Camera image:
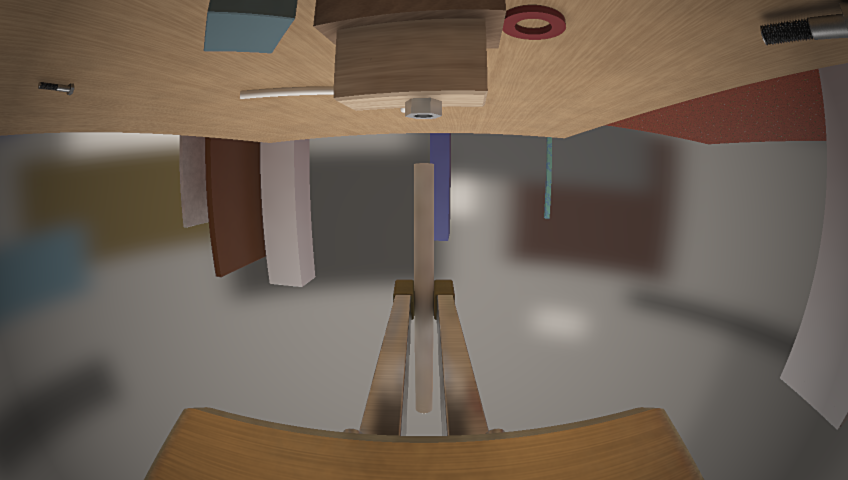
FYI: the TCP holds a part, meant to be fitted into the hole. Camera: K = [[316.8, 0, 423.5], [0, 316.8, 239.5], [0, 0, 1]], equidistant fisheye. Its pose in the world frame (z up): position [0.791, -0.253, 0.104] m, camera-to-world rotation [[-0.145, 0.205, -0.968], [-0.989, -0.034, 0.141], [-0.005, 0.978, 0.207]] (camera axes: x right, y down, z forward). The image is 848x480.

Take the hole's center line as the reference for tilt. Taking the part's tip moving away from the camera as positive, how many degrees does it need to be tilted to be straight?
-6°
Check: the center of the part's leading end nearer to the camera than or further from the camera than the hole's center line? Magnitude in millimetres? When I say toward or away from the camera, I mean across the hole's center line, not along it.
Unclear from this view: somewhere between 12.0 mm nearer and 0.0 mm. A closer look or another angle would help.
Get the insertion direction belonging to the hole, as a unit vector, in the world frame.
[0.00, 0.00, -1.00]
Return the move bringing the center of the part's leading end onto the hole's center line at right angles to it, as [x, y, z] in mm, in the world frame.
[-7.4, 1.5, 0.0]
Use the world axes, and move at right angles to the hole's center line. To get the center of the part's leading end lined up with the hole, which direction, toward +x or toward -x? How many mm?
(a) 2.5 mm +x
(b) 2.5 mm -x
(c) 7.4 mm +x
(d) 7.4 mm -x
d
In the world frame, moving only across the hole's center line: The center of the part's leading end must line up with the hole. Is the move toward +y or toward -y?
+y
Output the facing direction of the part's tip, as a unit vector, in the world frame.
[-0.10, 0.02, -0.99]
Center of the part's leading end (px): (424, 164)
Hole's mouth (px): (423, 116)
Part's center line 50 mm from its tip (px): (424, 267)
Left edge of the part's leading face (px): (413, 164)
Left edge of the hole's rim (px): (413, 116)
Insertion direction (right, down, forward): [0.00, -0.98, -0.21]
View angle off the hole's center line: 80°
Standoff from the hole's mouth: 25.2 mm
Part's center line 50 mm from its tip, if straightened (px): (423, 264)
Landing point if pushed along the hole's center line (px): (424, 113)
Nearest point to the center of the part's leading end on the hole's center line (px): (423, 164)
